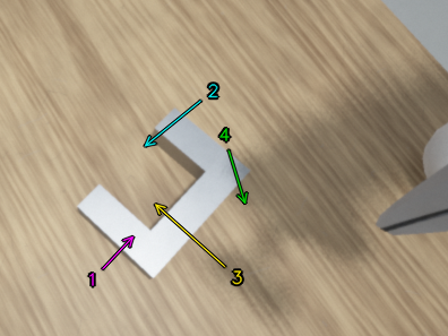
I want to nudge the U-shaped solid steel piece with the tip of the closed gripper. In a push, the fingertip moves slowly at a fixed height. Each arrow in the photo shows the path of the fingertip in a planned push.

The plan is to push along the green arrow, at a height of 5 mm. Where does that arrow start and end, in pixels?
From (228, 150) to (244, 202)

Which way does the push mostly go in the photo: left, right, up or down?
down

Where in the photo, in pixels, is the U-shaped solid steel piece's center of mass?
(169, 199)

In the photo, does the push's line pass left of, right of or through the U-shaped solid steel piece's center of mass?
Right of it

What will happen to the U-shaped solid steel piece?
It slides, and turns clockwise by about 15° (seen from above).
